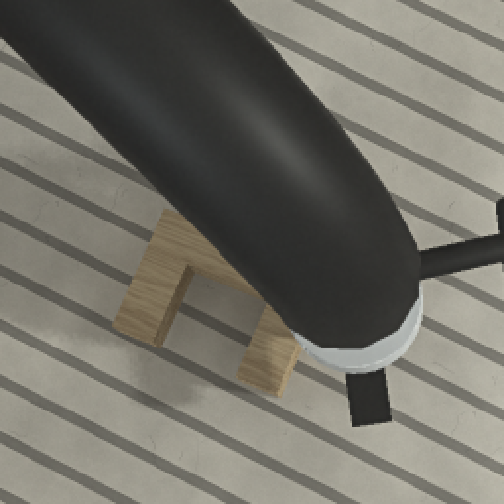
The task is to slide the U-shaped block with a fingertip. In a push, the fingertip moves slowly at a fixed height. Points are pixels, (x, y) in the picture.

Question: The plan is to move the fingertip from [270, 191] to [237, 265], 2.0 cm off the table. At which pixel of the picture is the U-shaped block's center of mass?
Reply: [227, 293]

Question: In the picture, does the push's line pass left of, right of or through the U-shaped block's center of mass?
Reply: Through it

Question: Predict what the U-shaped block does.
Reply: It slides along with almost no turn.
